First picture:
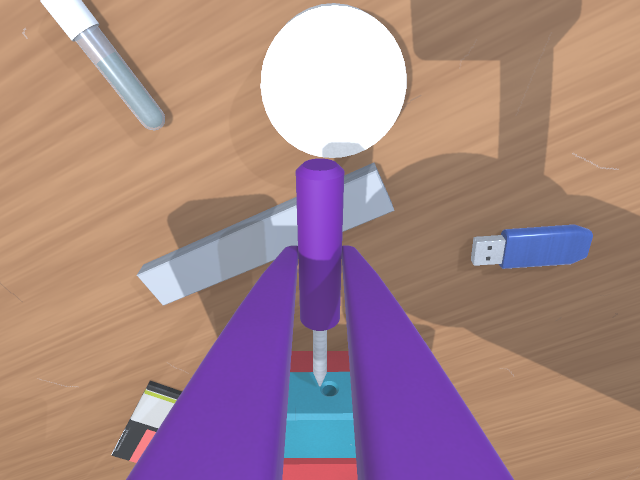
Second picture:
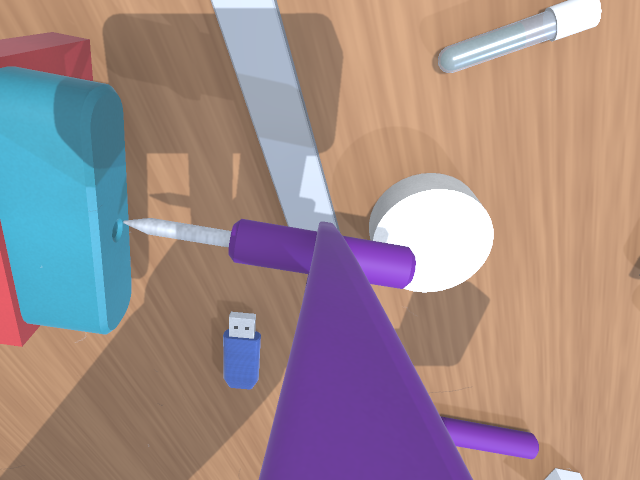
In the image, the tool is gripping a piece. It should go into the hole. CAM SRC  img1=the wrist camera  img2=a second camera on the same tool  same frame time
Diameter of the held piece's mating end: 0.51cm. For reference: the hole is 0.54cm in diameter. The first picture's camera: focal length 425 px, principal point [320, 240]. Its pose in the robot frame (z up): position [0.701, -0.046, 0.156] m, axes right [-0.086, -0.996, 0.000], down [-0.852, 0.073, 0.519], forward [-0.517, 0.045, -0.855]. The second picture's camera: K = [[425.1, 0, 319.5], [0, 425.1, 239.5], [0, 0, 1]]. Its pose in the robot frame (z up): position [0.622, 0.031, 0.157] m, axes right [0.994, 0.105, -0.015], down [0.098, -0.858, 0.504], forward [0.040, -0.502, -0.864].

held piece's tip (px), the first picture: [320, 385]
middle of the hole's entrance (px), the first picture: [329, 388]
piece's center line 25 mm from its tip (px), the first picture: [320, 337]
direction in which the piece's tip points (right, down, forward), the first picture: [0.00, 0.86, 0.51]
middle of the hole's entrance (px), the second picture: [117, 230]
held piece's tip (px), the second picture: [123, 221]
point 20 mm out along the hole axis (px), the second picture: [183, 241]
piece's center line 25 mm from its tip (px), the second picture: [207, 235]
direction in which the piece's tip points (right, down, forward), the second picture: [-0.98, -0.16, -0.10]
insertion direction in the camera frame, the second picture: [-0.98, -0.17, -0.08]
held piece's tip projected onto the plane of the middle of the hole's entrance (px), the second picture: [116, 220]
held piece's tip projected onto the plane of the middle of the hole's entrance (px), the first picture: [320, 389]
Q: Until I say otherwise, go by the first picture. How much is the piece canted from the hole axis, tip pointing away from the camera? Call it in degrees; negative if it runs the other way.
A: -1
